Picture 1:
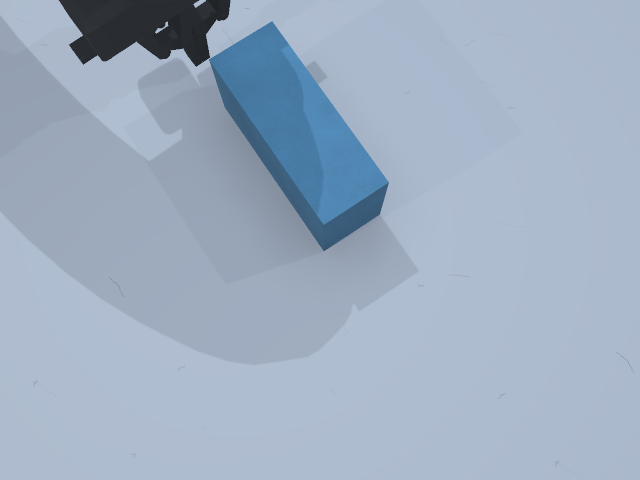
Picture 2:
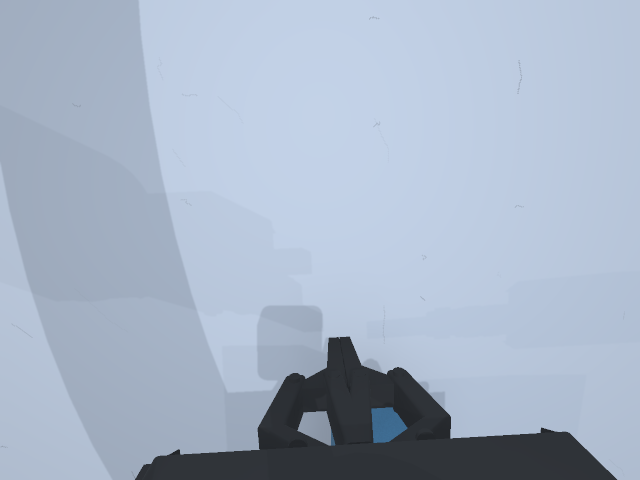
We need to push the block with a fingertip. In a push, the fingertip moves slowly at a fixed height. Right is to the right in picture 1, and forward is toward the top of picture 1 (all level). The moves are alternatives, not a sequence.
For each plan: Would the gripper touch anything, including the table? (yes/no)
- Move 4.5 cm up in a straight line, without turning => no
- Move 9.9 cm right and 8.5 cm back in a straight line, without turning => yes
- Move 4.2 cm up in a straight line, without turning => no
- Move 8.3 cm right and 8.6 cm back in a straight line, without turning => yes
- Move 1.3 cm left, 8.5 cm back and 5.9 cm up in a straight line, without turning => no
